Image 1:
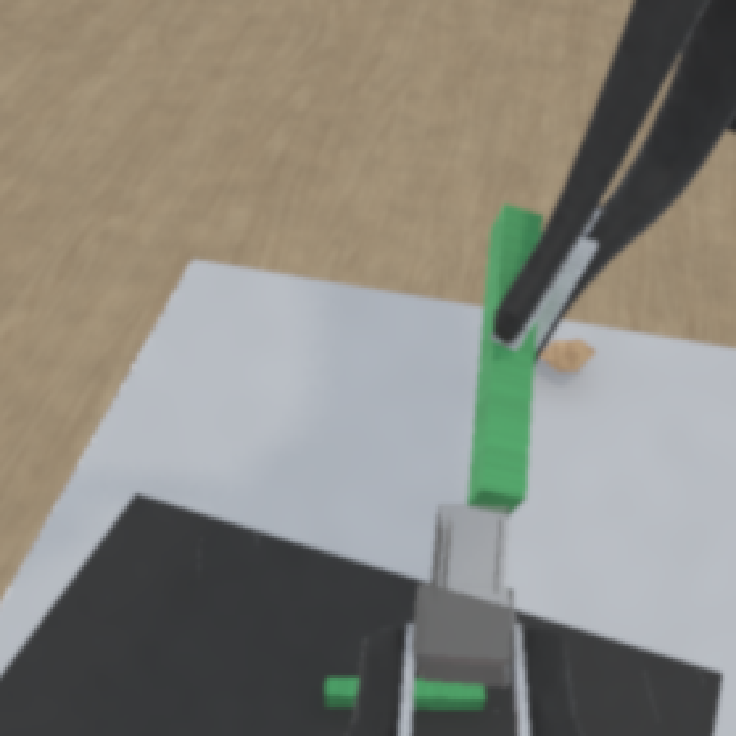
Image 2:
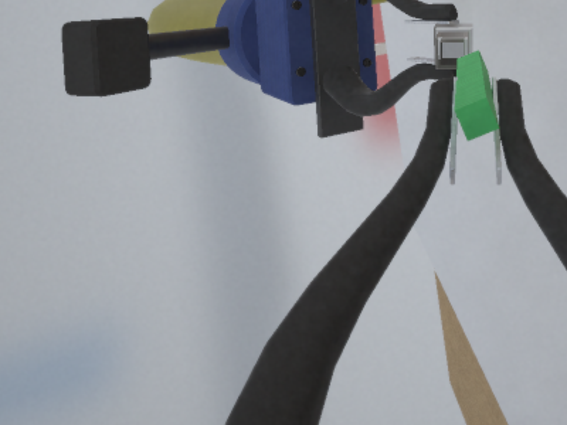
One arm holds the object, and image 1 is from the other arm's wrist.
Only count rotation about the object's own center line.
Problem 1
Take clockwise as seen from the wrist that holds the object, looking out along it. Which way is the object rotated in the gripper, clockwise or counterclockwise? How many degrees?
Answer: Counterclockwise, 22°
